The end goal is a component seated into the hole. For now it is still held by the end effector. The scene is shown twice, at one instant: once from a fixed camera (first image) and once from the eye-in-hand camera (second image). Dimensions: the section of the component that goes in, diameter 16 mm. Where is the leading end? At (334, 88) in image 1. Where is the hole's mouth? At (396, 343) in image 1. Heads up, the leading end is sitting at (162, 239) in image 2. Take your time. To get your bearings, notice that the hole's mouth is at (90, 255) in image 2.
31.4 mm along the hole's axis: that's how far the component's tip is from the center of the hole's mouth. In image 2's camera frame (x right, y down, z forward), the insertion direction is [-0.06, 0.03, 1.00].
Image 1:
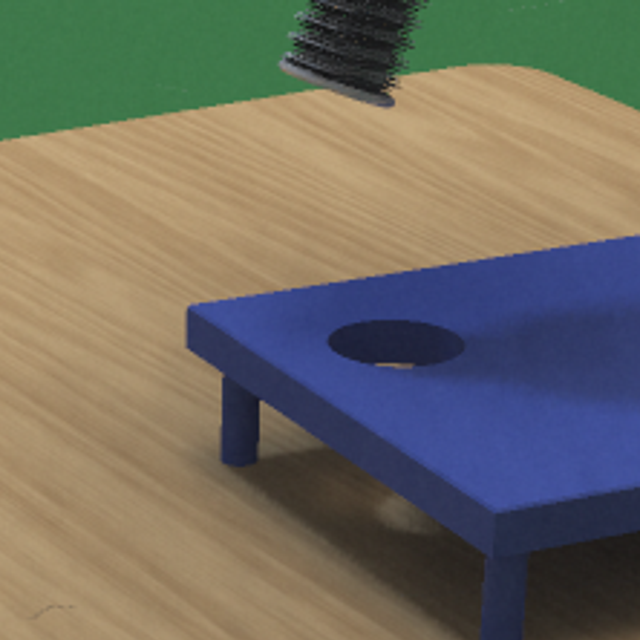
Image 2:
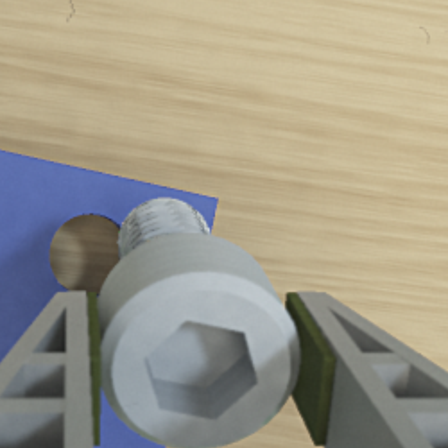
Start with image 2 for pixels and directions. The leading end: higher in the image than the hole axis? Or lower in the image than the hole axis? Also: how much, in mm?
3 mm higher
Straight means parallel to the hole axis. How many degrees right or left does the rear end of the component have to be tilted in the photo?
3° right.
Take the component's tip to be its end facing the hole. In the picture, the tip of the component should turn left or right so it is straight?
left
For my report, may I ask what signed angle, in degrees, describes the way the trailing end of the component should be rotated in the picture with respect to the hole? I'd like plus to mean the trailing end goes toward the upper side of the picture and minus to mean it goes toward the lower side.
+21°
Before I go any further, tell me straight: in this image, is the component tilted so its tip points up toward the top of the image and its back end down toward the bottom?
Yes
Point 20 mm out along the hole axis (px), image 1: (404, 191)
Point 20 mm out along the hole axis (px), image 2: (99, 257)
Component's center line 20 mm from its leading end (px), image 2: (177, 288)
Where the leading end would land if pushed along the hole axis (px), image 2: (137, 238)
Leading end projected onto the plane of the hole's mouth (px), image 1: (324, 327)
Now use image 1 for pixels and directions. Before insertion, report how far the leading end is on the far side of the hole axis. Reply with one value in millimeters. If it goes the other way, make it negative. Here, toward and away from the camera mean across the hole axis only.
5
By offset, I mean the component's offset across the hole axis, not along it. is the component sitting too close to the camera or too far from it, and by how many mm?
too far from the camera, 5 mm
